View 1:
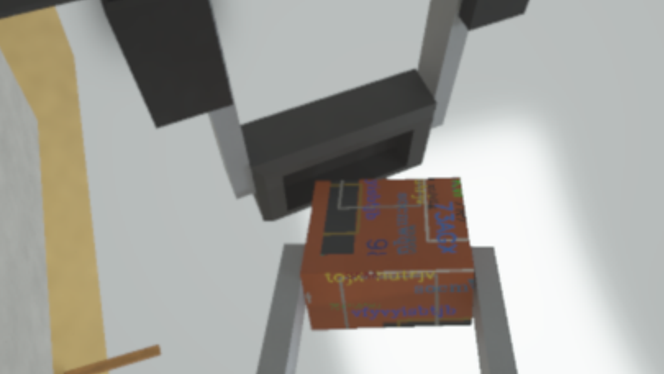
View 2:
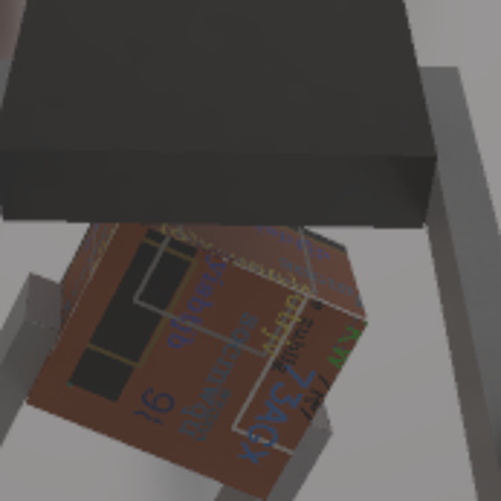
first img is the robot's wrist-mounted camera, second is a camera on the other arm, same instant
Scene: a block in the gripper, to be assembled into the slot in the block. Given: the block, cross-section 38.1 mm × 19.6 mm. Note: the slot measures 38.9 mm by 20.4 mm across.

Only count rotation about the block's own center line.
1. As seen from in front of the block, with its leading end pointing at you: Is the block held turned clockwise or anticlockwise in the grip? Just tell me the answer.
clockwise

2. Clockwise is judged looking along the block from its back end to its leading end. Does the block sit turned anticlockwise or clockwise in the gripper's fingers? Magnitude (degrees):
anticlockwise, 3.5°

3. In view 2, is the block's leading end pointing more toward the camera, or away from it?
toward

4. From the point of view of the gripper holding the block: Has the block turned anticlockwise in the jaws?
yes
